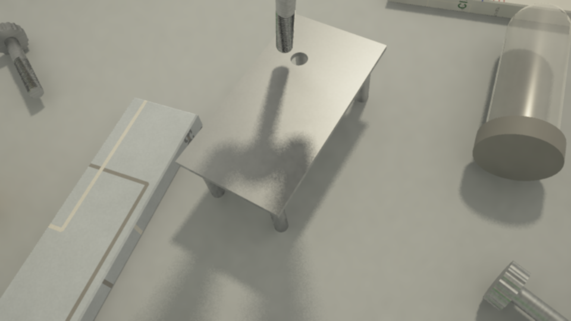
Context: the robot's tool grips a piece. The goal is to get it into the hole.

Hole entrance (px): (299, 58)
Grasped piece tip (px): (284, 45)
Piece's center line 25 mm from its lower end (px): (285, 3)
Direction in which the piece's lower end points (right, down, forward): [-0.02, 0.23, 0.97]
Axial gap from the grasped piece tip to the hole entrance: 7.5 mm
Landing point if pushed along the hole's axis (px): (286, 60)

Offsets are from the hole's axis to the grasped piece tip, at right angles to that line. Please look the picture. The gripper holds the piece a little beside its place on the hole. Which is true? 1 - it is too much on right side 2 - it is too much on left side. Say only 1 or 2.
2

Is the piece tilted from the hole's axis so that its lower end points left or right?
Left

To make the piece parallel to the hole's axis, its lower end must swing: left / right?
Right

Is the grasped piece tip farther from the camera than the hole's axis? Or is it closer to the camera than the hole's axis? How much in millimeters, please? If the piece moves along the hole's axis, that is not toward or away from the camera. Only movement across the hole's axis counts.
Closer, 0.2 mm

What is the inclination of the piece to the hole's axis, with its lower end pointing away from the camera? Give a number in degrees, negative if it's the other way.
17

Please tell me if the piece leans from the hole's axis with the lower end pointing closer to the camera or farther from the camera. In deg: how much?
Farther, 17°
